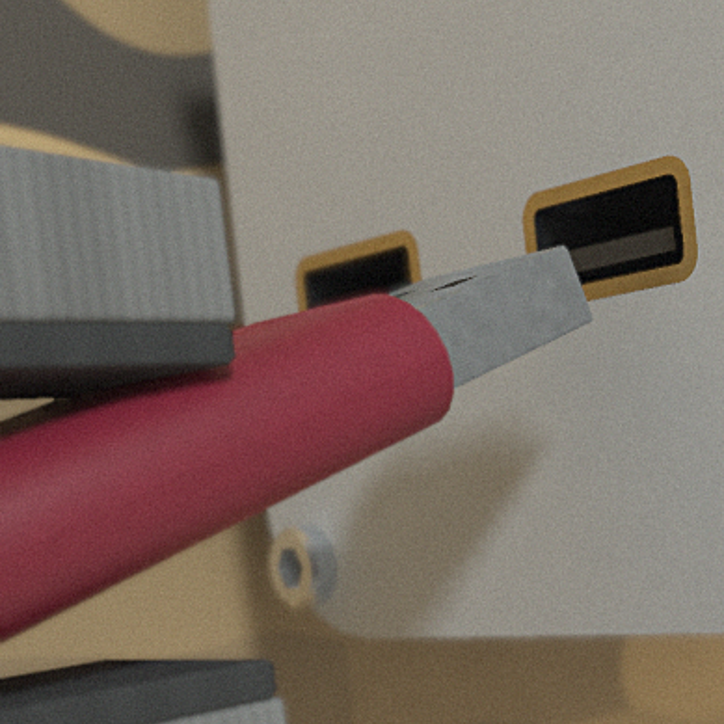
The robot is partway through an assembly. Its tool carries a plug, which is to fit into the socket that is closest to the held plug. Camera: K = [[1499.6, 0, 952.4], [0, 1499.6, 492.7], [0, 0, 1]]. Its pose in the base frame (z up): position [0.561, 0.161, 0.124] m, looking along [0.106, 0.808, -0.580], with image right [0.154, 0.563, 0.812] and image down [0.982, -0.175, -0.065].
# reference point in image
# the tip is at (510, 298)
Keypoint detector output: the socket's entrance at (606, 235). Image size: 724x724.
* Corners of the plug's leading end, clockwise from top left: (428, 277), (568, 243), (597, 320), (457, 347)
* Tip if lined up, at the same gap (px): (534, 229)
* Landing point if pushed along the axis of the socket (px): (582, 300)
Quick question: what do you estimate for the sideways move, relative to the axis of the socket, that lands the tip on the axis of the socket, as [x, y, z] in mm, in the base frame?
[-3.5, 0.3, 2.7]
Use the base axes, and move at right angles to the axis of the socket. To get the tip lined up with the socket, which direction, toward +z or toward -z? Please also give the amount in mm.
2.7 mm +z
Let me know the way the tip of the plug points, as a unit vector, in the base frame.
[-0.25, 0.97, -0.05]
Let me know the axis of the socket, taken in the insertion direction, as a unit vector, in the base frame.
[0.10, 1.00, 0.00]
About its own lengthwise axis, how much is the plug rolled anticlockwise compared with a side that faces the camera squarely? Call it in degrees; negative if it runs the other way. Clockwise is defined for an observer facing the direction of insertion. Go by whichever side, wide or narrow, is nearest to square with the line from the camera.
-8
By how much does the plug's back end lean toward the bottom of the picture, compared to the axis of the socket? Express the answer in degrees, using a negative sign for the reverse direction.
19
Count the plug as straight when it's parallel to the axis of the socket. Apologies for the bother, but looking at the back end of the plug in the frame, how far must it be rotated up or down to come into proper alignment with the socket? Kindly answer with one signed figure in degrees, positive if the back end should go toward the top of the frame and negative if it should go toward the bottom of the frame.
+19°
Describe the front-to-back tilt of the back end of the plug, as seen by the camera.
Leaning toward the camera
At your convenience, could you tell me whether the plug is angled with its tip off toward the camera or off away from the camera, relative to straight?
Away
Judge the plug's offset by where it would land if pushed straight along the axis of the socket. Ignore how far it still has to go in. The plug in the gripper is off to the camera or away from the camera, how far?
Away from the camera, 2.0 mm.
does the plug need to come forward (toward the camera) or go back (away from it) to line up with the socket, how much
forward, 2.0 mm
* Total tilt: 20°
